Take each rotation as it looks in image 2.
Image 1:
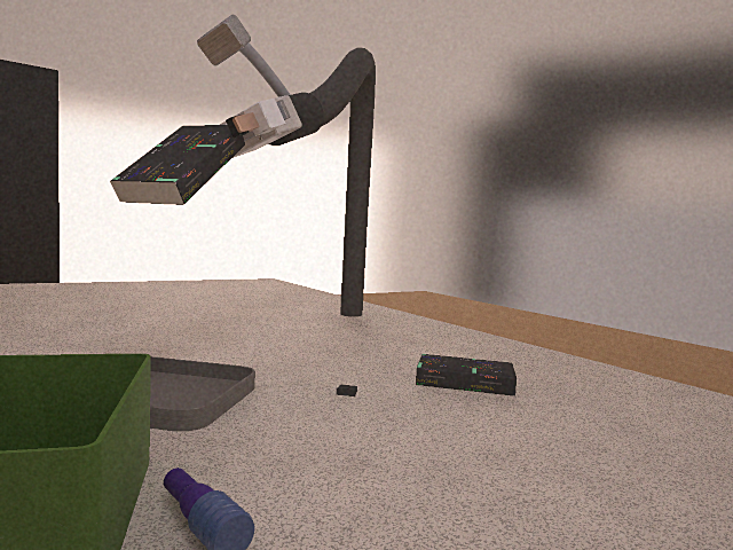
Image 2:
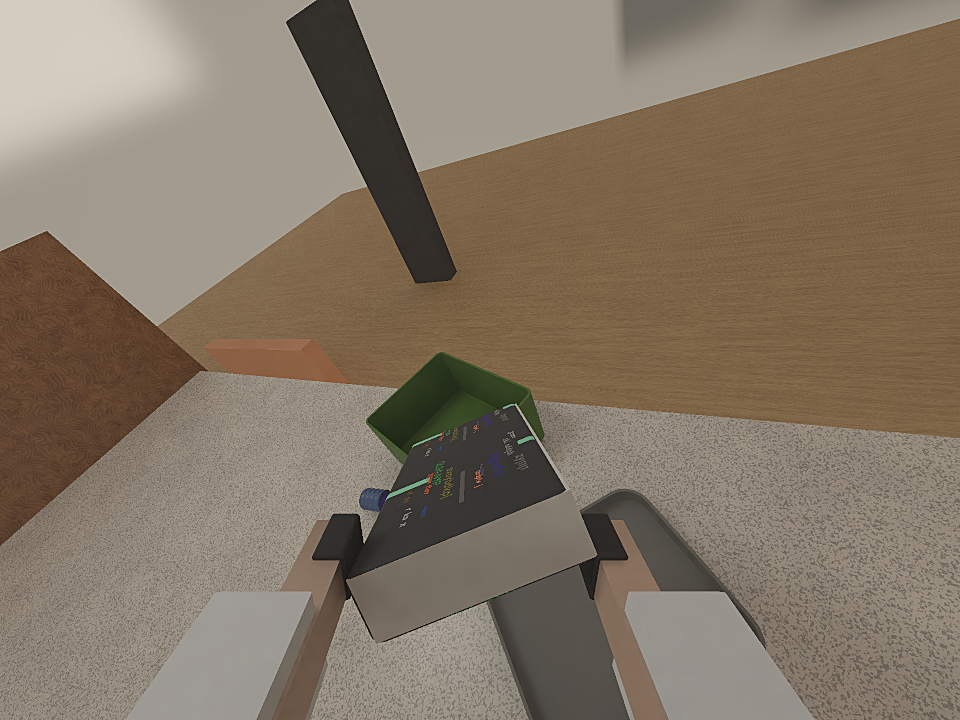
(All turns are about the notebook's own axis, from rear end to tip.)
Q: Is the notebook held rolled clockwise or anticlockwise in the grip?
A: Anticlockwise

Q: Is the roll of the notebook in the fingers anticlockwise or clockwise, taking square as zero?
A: Anticlockwise
